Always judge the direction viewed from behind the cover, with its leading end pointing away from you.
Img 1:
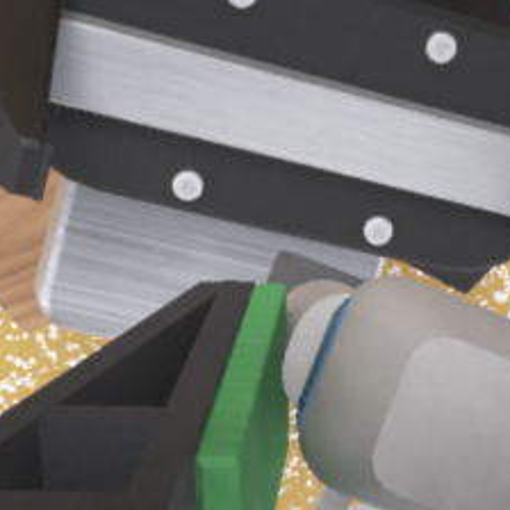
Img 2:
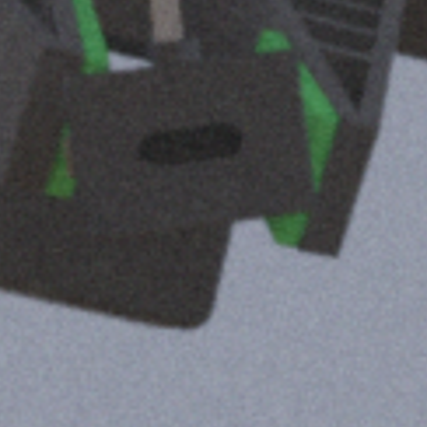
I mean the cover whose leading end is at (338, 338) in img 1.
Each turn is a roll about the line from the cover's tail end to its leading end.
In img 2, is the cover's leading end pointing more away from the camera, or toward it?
toward
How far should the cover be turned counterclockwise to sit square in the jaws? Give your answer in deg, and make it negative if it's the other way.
21
